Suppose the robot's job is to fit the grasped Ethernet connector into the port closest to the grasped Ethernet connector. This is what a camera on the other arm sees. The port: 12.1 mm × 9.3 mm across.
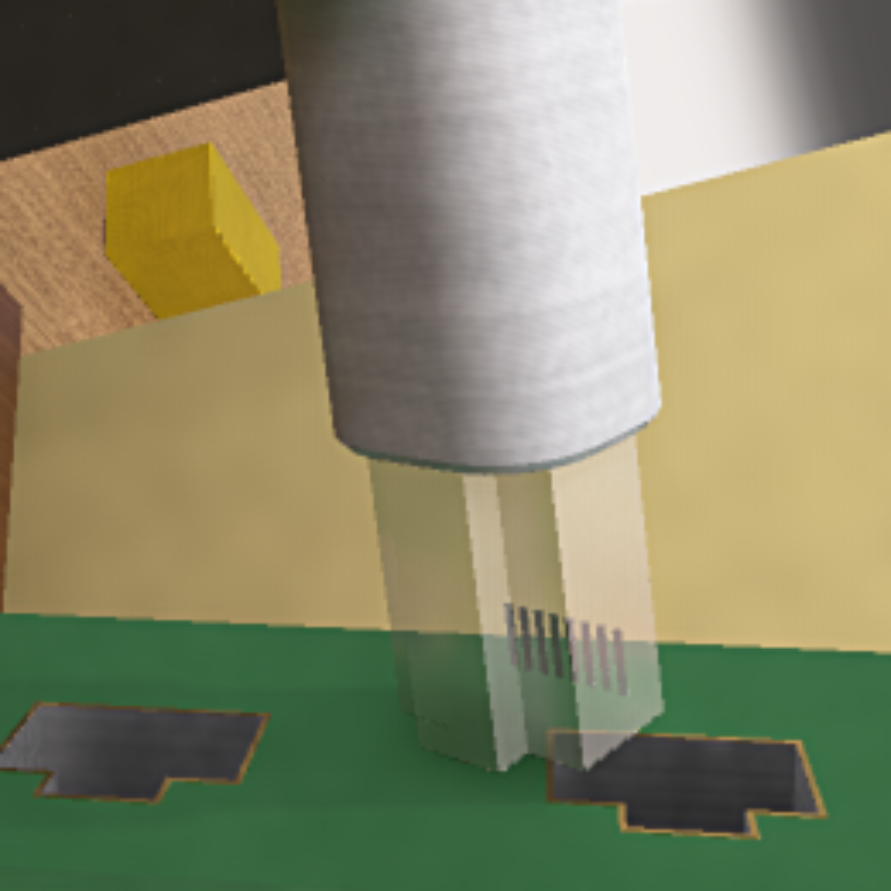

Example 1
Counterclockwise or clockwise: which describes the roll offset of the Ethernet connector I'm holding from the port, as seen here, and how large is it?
Clockwise, 37°.
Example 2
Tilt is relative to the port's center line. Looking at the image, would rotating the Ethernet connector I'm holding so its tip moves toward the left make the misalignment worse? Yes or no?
No
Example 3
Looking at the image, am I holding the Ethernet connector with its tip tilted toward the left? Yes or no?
No
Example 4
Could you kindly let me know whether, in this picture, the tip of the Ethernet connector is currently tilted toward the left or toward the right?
The tip is tilted toward the right.
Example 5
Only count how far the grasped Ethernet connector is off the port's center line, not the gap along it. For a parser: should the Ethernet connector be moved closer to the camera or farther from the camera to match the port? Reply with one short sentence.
It should be moved closer to the camera.
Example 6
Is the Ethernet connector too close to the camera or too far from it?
Too far
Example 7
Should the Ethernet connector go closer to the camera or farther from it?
Closer
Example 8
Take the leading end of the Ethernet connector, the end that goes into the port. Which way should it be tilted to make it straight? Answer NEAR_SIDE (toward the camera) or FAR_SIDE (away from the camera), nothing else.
NEAR_SIDE
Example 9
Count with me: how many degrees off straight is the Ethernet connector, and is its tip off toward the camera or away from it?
3 degrees, away from the camera.
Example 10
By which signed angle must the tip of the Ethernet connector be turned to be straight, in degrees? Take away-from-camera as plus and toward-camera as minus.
-3°
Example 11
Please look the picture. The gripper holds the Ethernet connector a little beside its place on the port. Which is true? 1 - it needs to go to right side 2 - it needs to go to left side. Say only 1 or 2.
1
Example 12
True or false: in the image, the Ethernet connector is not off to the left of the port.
False
